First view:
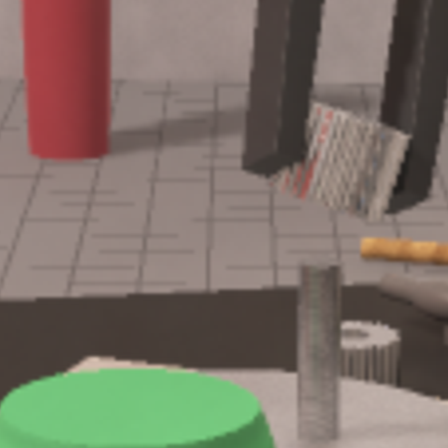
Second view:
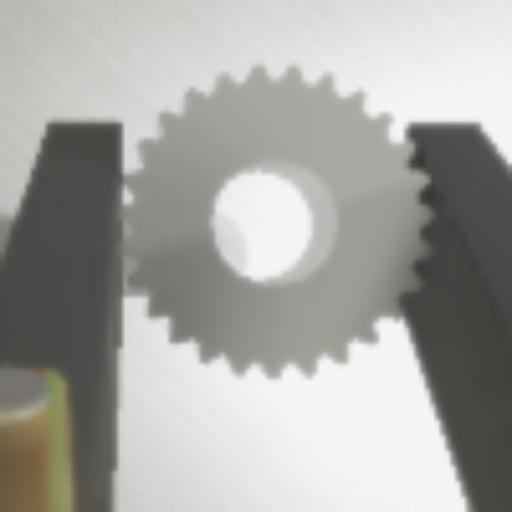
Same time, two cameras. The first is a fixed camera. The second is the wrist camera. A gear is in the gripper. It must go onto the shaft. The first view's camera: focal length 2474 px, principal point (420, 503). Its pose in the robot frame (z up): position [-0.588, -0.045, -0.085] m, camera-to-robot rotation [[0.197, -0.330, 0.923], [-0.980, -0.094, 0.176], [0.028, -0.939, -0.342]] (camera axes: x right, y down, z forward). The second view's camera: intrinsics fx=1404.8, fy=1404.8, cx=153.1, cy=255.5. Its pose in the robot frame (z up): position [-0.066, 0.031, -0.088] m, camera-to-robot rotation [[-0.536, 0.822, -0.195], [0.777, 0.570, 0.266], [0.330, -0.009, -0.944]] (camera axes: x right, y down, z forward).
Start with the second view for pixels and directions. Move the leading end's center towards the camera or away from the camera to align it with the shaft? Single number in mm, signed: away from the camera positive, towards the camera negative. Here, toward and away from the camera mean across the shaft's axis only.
0
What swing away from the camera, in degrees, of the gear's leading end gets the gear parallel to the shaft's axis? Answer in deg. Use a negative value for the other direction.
-19
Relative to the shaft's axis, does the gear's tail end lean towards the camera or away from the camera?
Towards
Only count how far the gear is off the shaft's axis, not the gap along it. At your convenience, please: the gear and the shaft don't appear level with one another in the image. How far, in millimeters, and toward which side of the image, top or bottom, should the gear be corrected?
Toward the bottom, 3 mm
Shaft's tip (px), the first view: (320, 261)
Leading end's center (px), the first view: (326, 203)
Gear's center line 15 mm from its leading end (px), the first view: (349, 134)
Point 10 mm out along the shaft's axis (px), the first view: (321, 214)
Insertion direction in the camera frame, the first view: [-0.03, 0.94, 0.34]
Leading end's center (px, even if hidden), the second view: (257, 225)
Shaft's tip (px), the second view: (206, 255)
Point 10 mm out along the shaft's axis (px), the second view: (246, 254)
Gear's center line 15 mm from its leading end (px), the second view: (271, 223)
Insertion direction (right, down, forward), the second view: [-0.33, 0.01, 0.94]
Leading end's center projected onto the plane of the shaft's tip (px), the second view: (203, 229)
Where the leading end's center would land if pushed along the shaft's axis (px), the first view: (325, 264)
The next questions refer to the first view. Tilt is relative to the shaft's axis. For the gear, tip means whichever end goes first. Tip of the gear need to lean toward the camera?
No
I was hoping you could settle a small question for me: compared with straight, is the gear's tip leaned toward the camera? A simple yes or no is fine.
Yes
